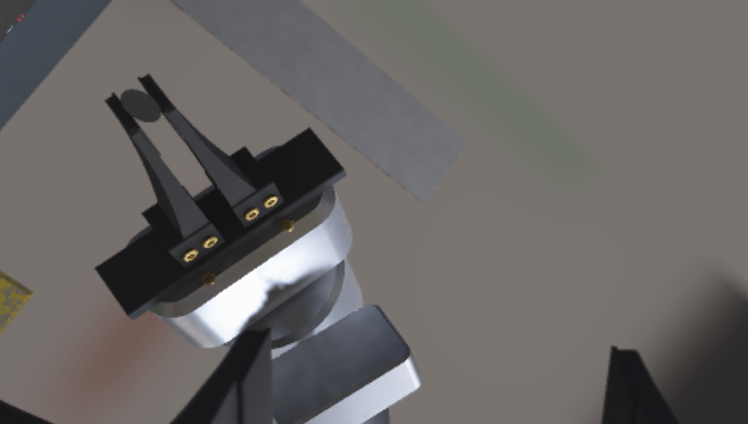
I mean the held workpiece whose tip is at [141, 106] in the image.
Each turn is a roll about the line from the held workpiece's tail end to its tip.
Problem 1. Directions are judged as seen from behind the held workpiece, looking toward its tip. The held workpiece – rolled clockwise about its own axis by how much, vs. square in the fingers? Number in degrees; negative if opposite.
21
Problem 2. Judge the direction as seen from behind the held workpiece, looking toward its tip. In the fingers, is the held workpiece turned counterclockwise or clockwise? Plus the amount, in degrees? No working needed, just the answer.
21° clockwise
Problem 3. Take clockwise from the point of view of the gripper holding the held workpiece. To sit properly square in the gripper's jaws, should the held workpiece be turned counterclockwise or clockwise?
Counterclockwise
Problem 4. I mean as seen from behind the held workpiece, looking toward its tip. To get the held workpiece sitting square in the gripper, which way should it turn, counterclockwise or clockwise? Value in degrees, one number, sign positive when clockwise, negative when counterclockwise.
-21
